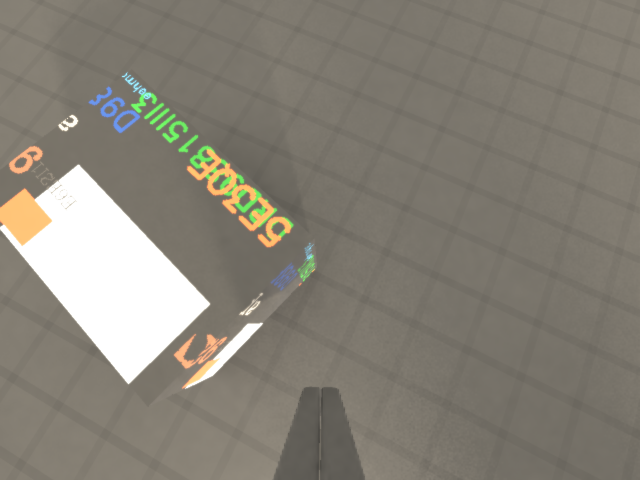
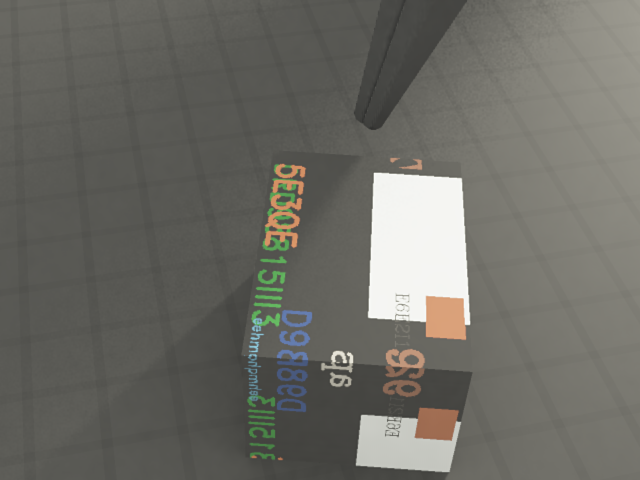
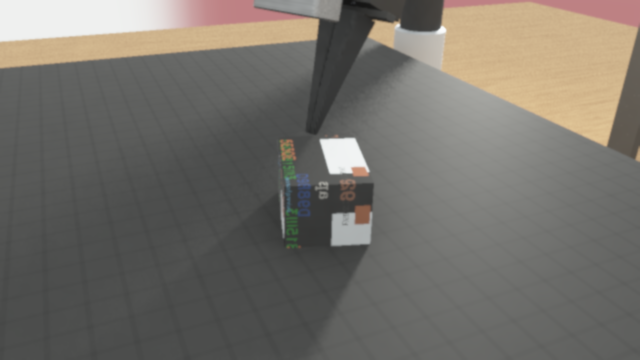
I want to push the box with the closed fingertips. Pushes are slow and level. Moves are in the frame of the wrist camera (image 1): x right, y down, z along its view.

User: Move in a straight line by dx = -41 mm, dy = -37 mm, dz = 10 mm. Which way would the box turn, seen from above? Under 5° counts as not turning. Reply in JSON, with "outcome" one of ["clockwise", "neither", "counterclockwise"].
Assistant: {"outcome": "neither"}
